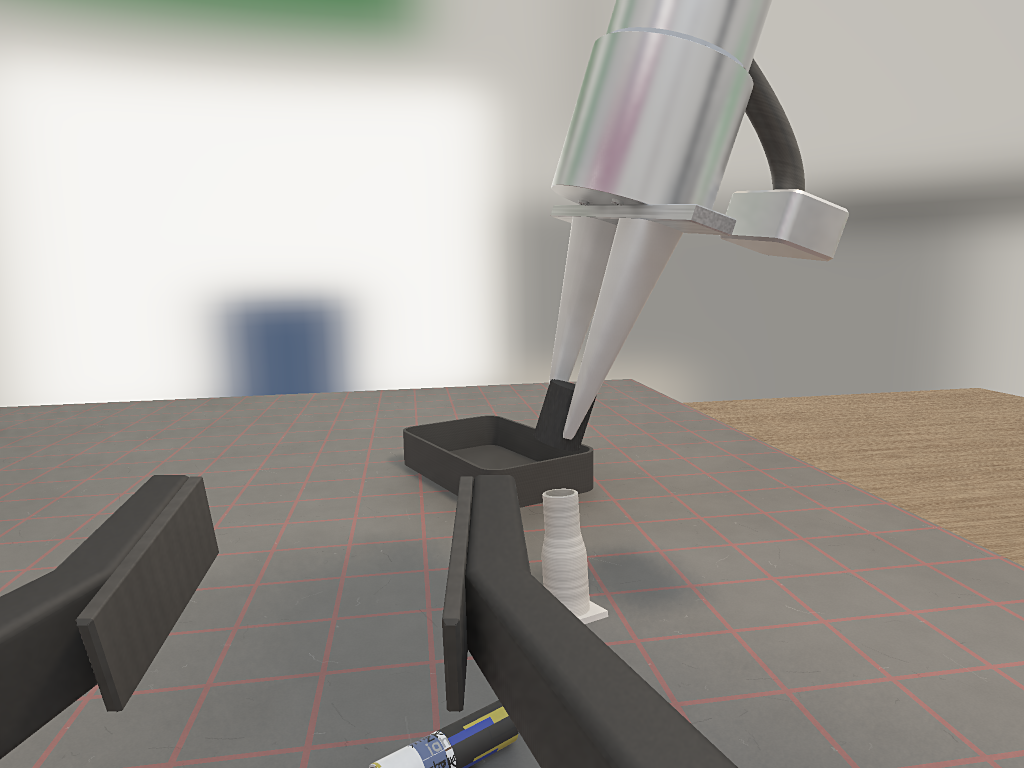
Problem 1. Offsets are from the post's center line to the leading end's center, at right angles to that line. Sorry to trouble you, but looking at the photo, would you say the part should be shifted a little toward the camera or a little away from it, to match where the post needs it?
away
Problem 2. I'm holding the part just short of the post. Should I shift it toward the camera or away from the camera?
I should shift it away from the camera.
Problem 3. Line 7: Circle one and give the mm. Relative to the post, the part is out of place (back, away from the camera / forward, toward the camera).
Forward, toward the camera, 17 mm
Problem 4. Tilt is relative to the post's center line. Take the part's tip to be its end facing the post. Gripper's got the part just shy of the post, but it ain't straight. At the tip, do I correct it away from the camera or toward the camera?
Toward
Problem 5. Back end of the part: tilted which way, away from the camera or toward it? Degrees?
Toward the camera, 3.7°
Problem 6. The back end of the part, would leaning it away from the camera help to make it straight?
Yes
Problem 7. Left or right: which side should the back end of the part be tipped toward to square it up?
Left
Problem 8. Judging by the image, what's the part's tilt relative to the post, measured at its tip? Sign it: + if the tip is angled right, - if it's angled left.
-20.7°
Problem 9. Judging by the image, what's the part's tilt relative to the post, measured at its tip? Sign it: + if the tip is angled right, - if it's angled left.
-20.7°
